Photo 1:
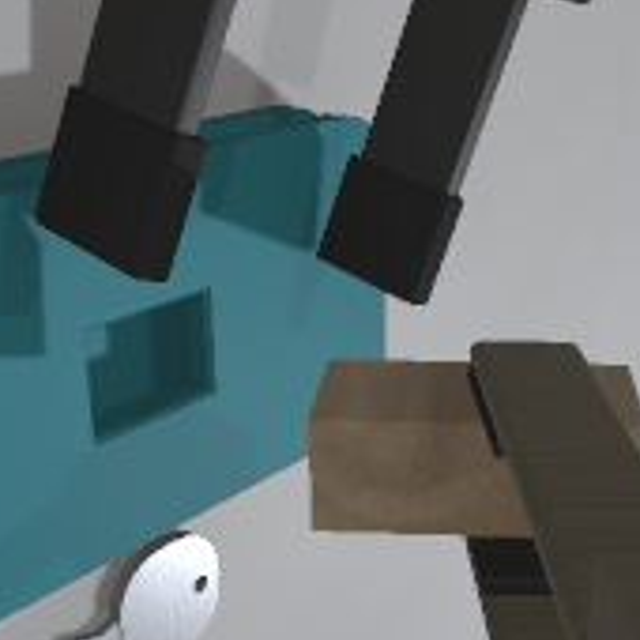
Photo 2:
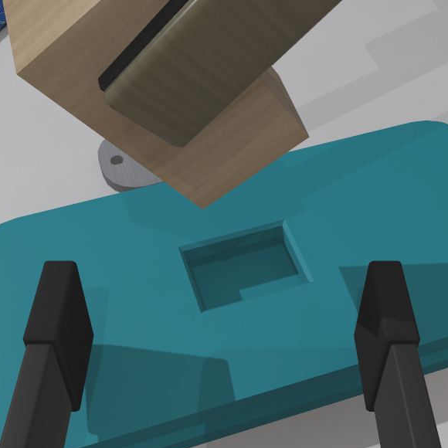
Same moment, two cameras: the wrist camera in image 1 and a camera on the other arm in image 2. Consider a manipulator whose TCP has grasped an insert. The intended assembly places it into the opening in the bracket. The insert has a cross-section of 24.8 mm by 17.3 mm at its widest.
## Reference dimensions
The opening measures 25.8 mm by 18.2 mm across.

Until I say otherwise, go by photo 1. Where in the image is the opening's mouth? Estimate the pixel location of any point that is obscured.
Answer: (154, 363)
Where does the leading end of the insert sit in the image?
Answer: (320, 441)
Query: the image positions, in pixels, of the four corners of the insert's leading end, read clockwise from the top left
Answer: (329, 358), (331, 459), (311, 531), (307, 419)
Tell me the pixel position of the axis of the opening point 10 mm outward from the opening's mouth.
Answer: (197, 379)
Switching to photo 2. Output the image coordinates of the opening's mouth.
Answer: (244, 264)
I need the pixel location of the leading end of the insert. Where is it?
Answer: (241, 142)
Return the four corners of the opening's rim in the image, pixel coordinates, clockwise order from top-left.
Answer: (182, 248), (282, 222), (309, 279), (203, 308)
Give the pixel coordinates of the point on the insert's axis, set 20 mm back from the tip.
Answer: (181, 85)
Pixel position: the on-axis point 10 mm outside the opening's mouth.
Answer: (244, 237)
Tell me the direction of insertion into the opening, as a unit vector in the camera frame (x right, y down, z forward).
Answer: [0.02, 0.55, 0.83]
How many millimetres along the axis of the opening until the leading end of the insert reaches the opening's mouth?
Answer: 36 mm
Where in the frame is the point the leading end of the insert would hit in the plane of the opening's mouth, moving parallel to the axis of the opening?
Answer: (241, 254)
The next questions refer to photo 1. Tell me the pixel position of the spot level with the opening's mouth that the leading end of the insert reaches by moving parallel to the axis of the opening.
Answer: (154, 380)
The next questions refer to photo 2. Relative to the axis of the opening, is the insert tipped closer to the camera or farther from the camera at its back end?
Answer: closer
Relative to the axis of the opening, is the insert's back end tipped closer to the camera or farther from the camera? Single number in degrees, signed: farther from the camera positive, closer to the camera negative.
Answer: -13
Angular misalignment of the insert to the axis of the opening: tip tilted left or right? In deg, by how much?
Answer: 31° right
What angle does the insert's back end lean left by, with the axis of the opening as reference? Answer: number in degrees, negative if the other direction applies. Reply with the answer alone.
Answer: 31
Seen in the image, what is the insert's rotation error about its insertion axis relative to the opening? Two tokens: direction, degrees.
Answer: clockwise 2
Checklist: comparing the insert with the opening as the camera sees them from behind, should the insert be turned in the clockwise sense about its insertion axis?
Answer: No
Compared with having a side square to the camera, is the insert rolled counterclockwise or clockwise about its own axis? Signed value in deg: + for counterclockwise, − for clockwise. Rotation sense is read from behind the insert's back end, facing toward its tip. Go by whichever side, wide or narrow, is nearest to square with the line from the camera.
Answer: -18
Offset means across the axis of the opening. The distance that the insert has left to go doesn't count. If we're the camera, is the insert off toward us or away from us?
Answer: away from us
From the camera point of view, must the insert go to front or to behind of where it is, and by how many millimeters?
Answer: To front, 3 mm
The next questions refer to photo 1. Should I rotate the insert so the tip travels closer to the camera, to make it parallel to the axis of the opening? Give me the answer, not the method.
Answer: no
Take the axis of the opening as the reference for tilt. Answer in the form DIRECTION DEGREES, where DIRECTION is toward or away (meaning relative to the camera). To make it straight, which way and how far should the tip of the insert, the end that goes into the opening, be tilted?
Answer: away 28
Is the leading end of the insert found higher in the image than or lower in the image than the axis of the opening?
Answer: lower
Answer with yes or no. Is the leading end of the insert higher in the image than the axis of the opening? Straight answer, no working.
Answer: no
